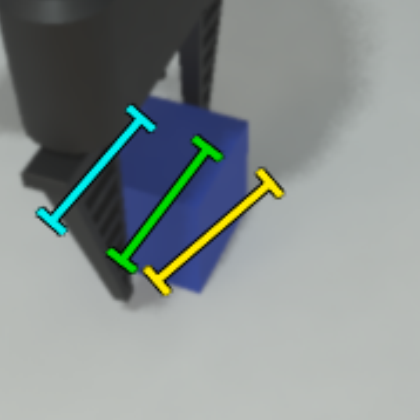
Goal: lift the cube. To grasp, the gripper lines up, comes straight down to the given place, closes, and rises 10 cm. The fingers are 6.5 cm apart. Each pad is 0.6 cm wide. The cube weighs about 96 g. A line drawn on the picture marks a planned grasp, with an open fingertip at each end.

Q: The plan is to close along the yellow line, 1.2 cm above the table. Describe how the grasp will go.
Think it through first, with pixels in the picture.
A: Open fingertips: (157, 280) and (269, 183)
Way in: clear.
The fingers overlap it by 3.5 cm from their tips.
They meet a corner or a slope.
That's too steep for friction to hold.
Answer: It slips out as the fingers close.
